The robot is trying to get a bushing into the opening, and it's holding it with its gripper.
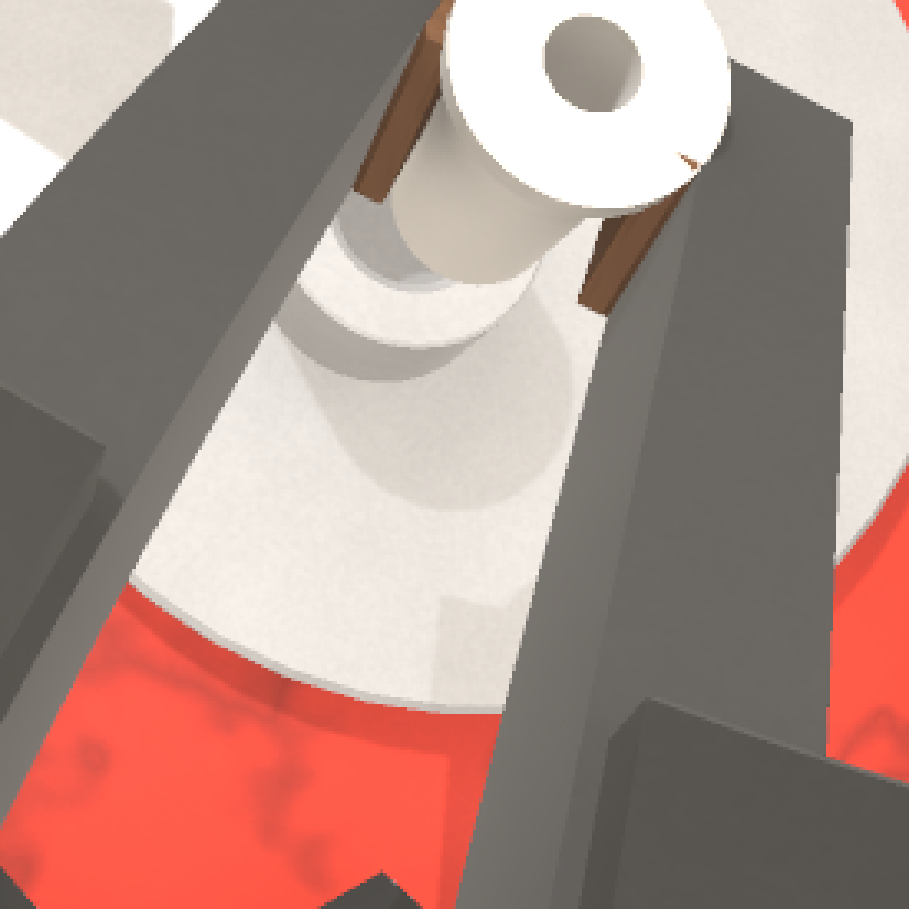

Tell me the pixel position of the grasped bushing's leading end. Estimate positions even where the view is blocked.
(474, 202)

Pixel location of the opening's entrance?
(413, 206)

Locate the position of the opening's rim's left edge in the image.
(339, 192)

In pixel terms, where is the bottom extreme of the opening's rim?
(405, 280)

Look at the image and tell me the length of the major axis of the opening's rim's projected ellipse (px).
154 px

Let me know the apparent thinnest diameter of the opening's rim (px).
142 px

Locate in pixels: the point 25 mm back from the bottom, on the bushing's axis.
(576, 83)

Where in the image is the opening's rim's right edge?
(487, 220)

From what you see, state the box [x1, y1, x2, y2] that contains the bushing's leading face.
[392, 122, 555, 284]

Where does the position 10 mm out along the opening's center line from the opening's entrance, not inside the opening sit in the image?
(436, 174)

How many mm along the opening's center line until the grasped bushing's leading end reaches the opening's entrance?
26 mm

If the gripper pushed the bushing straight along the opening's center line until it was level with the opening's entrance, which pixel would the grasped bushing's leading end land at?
(407, 282)

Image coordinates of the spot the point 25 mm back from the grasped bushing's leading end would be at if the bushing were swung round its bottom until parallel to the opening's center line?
(576, 81)

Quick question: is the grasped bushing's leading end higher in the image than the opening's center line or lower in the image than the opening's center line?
lower

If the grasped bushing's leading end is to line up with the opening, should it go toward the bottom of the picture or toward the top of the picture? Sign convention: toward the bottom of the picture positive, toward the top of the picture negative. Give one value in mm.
-7
